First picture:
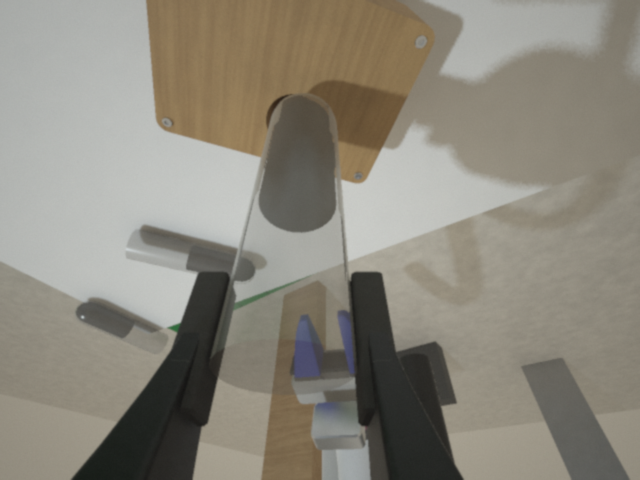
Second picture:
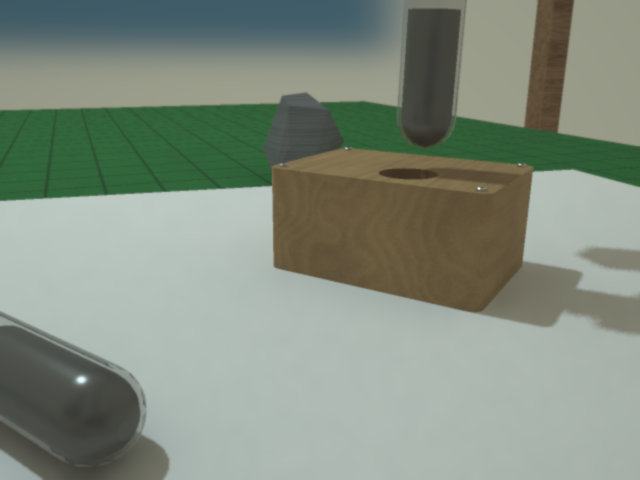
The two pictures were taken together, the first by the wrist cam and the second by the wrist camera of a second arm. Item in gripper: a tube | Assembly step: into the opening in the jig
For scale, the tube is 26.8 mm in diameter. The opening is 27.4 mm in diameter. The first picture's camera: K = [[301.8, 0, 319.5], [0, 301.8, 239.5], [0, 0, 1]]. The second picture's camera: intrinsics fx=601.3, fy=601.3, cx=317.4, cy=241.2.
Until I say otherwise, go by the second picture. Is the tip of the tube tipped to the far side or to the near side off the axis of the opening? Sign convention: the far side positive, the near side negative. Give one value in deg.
+1
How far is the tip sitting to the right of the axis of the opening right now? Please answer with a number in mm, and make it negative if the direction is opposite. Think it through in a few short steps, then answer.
Tip at (423, 147), opening at (408, 173)
Gap along the axis ≈ 11.2 mm
Pushed straight in, it lands at (422, 170)
Its miss has a component of 14.1 px right
Scale that way ≈ 2.16 px/mm
Offset = 14.1 / 2.16 = 6.5 mm
So: +6.5
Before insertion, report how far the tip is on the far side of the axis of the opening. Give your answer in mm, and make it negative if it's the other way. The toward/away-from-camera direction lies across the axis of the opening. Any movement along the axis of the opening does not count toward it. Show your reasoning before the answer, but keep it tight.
The second picture: tip at (423, 147), opening at (408, 173)
The first picture: tip at (304, 115), opening at (294, 124)
Let g be the gap along the axis, d the offset away from the second picture's camera, and s the offset to the right in the second picture
s ≈ 6.5 mm
In the second picture it looks 12.5 mm out along the axis: 0.98 g + 0.19 d = 12.5
In the first picture it looks -4.3 mm out along the axis: 0.42 g - 0.86 d - 0.29 s = -4.3
Solving: g = 11.2 mm, d = 8.3 mm
So: +8.3
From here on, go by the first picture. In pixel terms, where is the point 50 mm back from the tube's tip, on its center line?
(299, 184)
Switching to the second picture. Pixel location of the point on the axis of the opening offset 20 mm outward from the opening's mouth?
(410, 129)
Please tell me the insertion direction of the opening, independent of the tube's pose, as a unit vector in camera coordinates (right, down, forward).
[-0.01, 0.95, 0.30]
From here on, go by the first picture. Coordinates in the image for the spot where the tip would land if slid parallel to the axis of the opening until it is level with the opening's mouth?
(306, 105)
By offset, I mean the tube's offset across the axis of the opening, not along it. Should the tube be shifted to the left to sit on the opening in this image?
Yes
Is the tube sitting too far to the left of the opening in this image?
No
